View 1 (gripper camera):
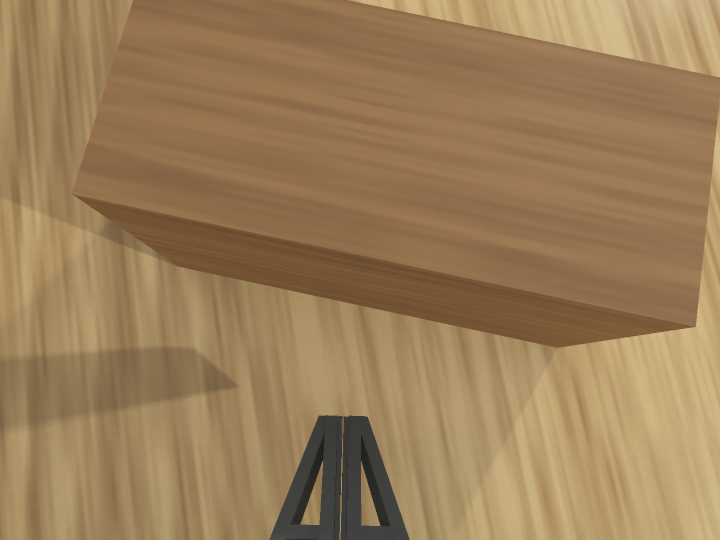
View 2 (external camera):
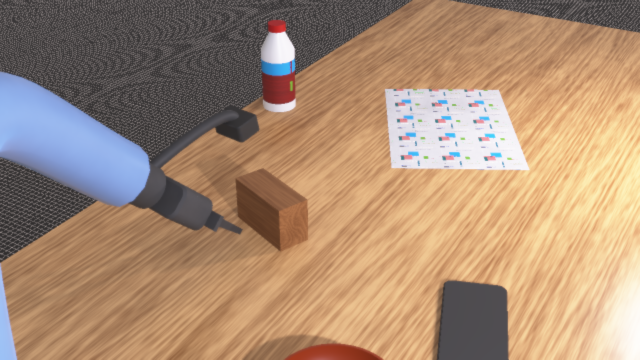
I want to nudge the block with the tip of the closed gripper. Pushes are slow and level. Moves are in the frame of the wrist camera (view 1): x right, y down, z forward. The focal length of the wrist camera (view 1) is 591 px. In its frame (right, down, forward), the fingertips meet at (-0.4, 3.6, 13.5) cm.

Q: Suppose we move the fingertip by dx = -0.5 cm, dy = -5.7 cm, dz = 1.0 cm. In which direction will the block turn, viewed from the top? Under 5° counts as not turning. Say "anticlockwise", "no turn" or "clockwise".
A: clockwise

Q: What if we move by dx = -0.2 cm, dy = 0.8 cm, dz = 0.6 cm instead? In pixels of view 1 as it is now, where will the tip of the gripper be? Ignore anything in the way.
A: (335, 454)

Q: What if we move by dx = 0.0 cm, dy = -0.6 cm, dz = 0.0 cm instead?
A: (342, 400)

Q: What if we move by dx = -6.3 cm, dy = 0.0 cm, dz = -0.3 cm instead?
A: (60, 430)

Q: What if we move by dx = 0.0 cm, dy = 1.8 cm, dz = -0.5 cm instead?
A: (343, 515)

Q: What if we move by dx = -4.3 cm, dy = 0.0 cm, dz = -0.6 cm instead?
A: (142, 434)
